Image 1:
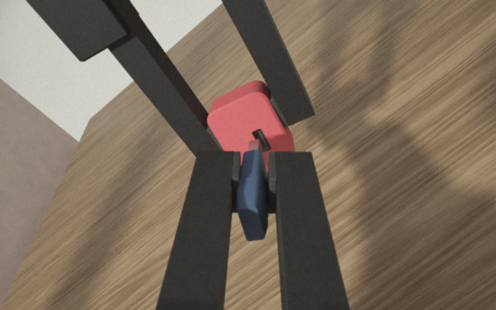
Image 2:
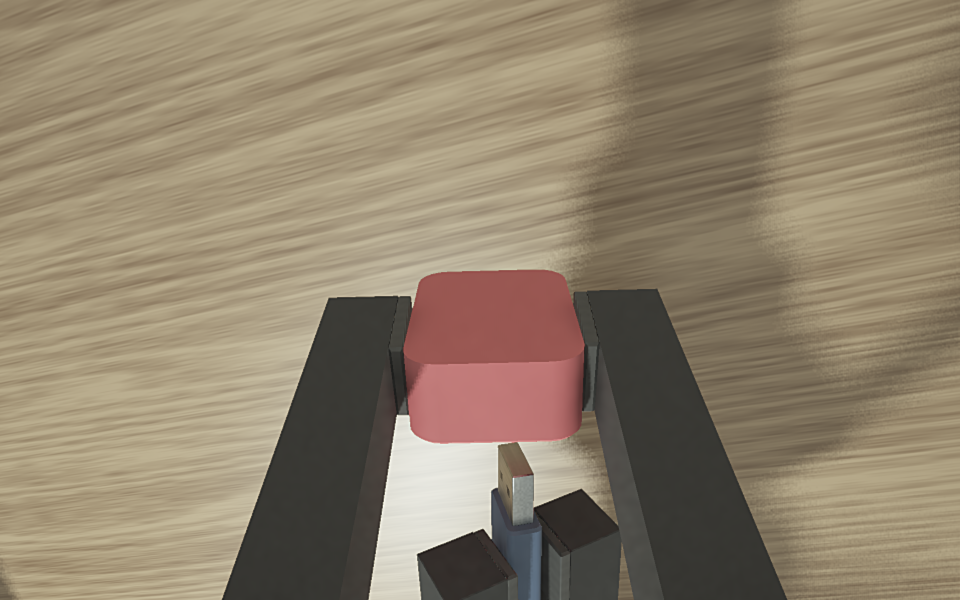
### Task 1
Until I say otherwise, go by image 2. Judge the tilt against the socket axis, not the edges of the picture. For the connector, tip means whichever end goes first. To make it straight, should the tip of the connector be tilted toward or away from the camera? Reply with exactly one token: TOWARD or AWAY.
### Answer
TOWARD
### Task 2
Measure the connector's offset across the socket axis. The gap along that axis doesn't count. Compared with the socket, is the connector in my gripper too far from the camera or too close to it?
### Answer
It's too close to the camera.
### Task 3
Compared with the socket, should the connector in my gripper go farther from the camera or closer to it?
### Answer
It should go farther from the camera.
